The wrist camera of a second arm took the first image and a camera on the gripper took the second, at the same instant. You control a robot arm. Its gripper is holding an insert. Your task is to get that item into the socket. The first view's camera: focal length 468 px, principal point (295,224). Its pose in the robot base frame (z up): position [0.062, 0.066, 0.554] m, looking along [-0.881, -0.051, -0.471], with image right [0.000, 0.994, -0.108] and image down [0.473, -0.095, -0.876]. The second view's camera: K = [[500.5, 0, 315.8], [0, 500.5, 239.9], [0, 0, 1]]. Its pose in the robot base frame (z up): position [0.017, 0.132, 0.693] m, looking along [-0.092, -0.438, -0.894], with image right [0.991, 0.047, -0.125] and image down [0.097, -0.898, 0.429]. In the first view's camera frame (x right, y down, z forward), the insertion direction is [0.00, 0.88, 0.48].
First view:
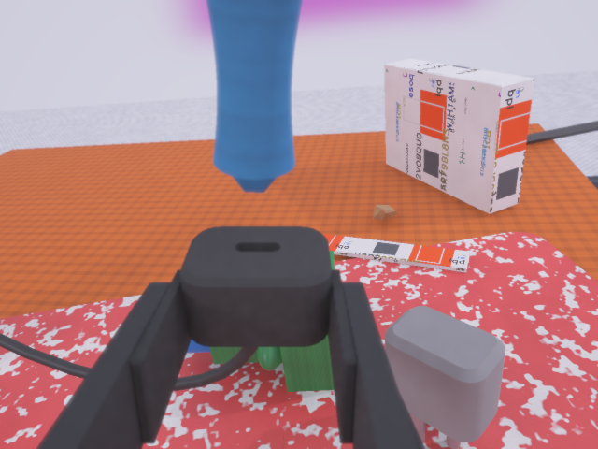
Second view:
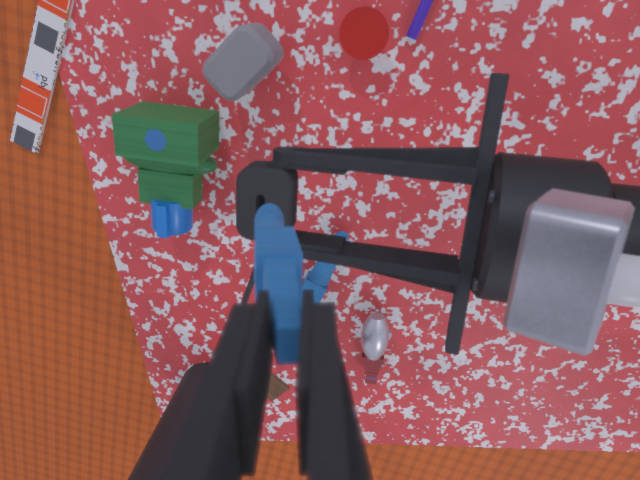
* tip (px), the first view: (254,190)
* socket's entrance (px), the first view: (257,246)
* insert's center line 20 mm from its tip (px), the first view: (254,94)
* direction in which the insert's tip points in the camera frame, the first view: [-0.06, 0.74, 0.67]
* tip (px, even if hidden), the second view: (268,218)
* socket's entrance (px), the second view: (260,206)
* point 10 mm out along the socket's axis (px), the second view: (254,213)
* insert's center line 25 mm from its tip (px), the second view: (271,236)
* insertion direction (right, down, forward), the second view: [0.11, -0.33, 0.94]
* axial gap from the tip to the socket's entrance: 17.0 mm
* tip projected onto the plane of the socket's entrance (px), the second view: (276,206)
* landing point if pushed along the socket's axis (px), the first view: (257,264)

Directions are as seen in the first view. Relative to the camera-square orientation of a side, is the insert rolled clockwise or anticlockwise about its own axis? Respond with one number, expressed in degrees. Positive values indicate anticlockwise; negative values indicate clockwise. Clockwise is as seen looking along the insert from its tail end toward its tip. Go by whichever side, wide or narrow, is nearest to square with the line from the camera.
-3.4

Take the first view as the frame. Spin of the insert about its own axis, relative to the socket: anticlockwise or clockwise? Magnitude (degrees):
0.8° anticlockwise

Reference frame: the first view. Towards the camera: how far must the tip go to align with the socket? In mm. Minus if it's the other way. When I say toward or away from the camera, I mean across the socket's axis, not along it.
-7.1

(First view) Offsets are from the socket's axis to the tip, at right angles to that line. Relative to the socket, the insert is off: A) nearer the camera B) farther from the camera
A

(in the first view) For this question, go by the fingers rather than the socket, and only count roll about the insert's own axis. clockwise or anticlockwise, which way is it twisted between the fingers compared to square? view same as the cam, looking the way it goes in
clockwise

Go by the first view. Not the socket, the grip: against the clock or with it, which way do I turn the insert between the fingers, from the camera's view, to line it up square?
against

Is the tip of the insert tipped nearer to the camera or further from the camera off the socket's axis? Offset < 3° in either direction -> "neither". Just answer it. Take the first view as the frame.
further

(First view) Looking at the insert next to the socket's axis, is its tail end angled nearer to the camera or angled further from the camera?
nearer

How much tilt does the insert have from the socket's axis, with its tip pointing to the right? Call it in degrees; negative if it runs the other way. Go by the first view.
-2.1

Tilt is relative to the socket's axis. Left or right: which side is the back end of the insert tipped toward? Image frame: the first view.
Right

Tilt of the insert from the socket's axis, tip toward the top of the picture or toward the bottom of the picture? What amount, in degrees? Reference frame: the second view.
2.6° down

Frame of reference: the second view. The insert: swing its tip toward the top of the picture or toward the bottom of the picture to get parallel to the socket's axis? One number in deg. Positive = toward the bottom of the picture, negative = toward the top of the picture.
-2.6
